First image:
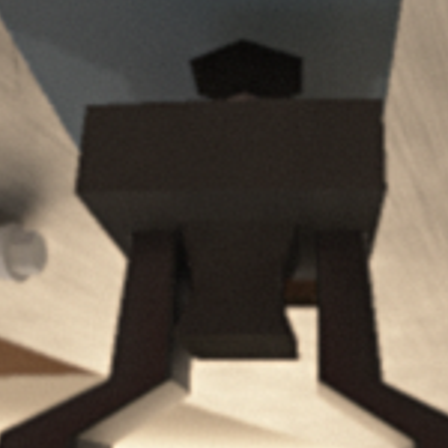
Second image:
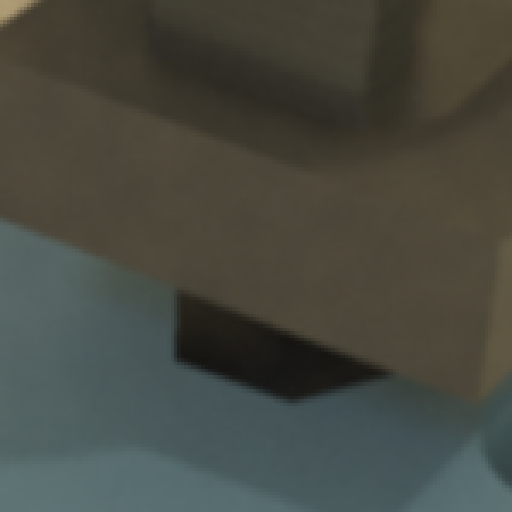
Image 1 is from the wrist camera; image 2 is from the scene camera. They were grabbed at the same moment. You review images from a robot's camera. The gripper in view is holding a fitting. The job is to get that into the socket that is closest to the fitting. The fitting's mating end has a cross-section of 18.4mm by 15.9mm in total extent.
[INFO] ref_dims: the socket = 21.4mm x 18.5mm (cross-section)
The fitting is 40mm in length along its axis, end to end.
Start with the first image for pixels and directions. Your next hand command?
Tilt the fitting's tail end 2.1° nearer to the camera, pivoting on its tip. Move the fitting 4 mm nearer to the camera. Then slide it straight in.
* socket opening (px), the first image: x=247, y=77
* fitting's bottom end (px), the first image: x=247, y=114
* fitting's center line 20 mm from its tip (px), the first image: x=243, y=225
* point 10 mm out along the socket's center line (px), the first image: x=245, y=128
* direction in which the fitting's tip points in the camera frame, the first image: [0.00, -0.95, 0.32]
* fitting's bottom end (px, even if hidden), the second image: x=335, y=294
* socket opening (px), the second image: x=289, y=330
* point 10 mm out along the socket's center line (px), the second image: x=296, y=223
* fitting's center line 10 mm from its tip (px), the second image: x=347, y=185
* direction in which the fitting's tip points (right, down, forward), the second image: [-0.12, 0.79, 0.60]
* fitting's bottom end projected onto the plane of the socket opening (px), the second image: x=331, y=346
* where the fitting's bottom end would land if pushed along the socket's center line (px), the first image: x=248, y=90
